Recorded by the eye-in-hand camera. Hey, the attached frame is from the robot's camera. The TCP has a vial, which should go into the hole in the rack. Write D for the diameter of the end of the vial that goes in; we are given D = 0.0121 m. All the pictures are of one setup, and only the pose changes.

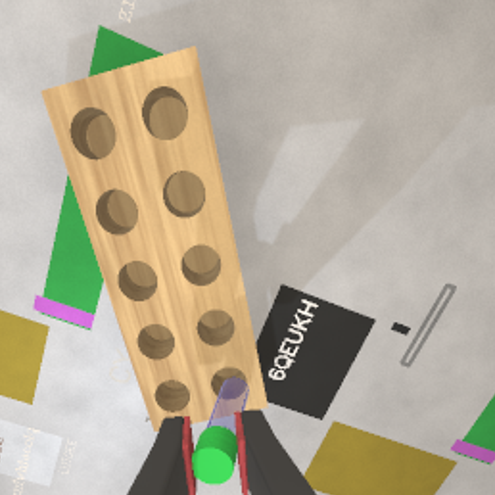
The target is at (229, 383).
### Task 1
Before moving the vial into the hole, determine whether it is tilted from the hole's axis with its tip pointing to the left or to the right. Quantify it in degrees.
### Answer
right, 11°
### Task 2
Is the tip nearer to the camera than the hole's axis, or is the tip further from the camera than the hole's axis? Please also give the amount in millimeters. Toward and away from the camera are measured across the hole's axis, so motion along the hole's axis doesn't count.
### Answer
further, 0.6 mm
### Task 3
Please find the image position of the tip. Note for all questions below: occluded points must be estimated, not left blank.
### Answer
(235, 389)

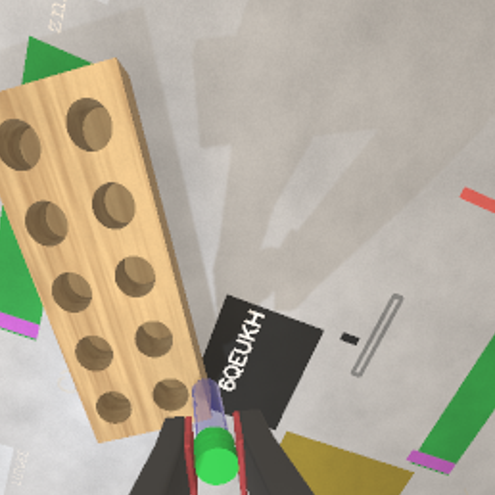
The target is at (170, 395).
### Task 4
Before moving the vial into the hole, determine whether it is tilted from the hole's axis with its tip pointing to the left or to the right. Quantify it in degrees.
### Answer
left, 3°
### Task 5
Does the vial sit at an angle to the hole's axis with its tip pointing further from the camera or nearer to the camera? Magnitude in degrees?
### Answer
nearer, 1°
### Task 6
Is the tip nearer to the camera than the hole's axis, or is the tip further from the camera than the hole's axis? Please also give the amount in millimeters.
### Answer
nearer, 3.7 mm
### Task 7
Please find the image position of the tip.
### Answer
(205, 390)

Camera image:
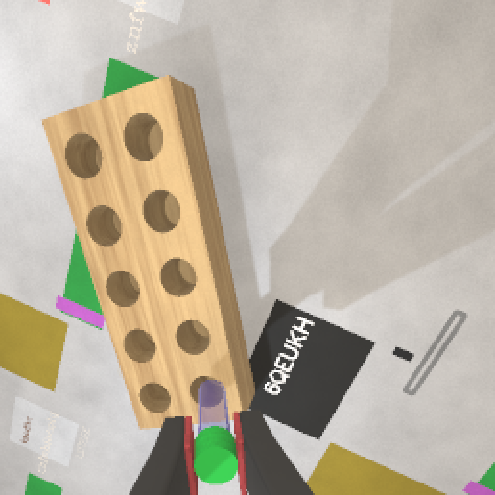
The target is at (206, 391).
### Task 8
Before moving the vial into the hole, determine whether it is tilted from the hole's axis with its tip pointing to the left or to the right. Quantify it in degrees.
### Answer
left, 15°
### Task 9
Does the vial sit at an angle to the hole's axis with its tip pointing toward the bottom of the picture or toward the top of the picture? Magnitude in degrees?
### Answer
0°
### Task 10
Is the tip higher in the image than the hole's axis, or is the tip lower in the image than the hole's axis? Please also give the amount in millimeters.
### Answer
higher, 4.8 mm
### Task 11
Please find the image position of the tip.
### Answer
(212, 391)

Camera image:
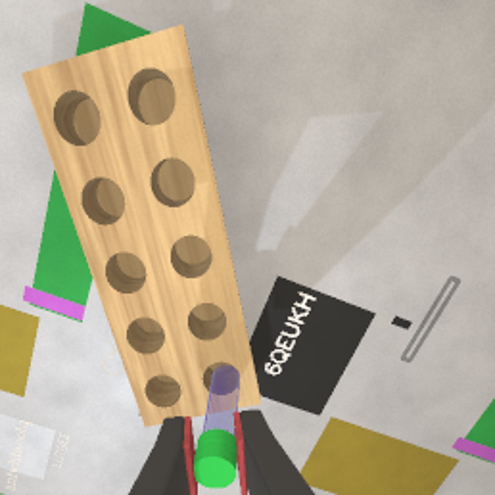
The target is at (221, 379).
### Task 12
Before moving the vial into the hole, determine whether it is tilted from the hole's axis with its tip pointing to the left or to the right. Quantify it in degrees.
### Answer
right, 6°
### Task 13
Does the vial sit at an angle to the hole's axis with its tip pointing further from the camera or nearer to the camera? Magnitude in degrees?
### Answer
nearer, 8°
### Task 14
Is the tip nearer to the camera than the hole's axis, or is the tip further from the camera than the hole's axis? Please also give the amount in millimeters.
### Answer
nearer, 1.7 mm
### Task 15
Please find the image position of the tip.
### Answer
(226, 376)
